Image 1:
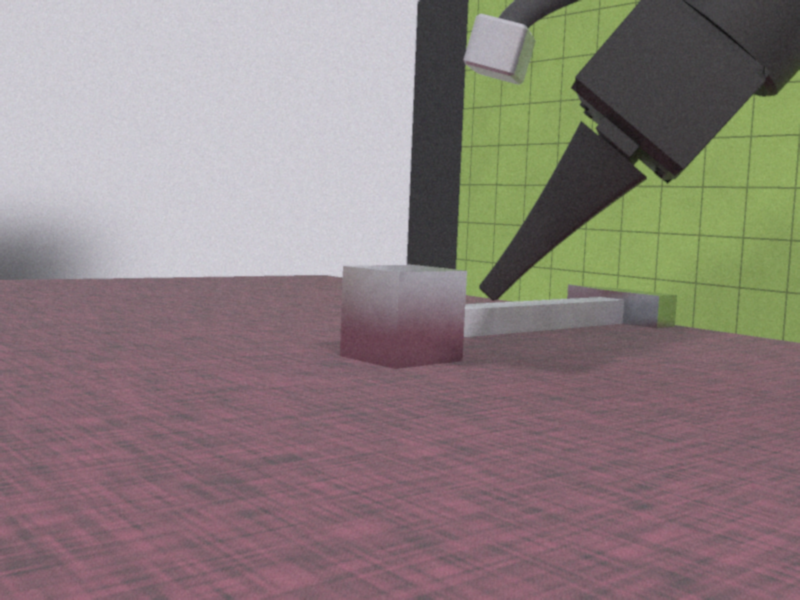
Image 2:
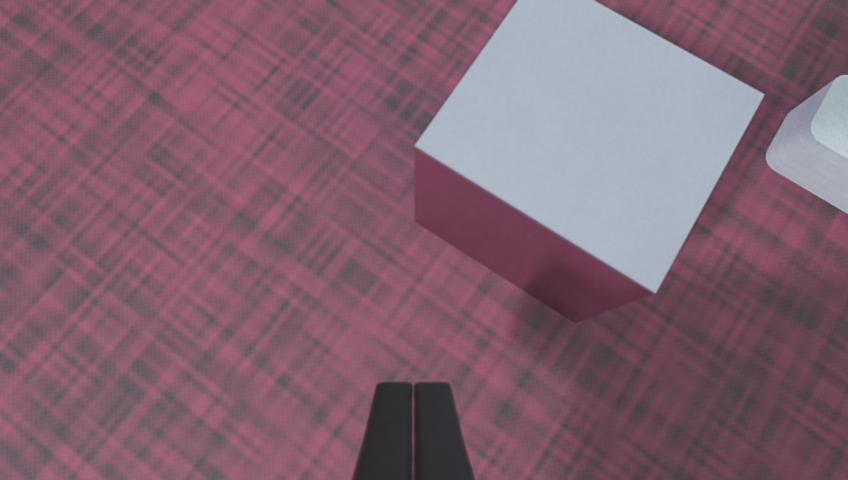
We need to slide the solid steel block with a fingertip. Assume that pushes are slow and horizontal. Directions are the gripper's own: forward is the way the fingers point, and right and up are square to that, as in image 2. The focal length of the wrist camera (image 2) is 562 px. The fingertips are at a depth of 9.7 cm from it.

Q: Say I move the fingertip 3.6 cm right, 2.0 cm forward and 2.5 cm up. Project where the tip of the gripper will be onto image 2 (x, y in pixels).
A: (606, 220)

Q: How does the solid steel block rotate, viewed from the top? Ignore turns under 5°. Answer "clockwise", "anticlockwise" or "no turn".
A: anticlockwise

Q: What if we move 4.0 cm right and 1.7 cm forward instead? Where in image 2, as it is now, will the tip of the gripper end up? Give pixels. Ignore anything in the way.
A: (610, 344)

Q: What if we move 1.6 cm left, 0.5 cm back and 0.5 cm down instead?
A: (316, 448)

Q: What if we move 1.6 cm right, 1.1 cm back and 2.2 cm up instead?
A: (525, 326)
